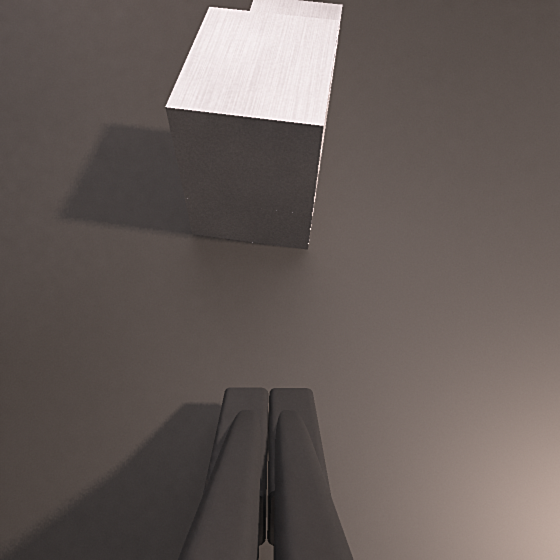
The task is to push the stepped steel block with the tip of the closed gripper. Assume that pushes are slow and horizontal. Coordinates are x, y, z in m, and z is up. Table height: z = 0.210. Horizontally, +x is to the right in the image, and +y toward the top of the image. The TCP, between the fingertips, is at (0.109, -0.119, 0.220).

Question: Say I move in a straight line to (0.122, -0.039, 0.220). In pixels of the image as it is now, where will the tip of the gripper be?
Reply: (311, 163)

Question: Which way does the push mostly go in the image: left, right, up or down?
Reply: up

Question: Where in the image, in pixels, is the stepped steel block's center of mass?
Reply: (271, 106)

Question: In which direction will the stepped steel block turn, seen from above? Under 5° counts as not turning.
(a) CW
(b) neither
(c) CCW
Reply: c

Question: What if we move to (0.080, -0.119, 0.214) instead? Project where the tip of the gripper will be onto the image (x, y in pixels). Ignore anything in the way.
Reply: (148, 414)

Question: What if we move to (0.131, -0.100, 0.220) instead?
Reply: (357, 333)
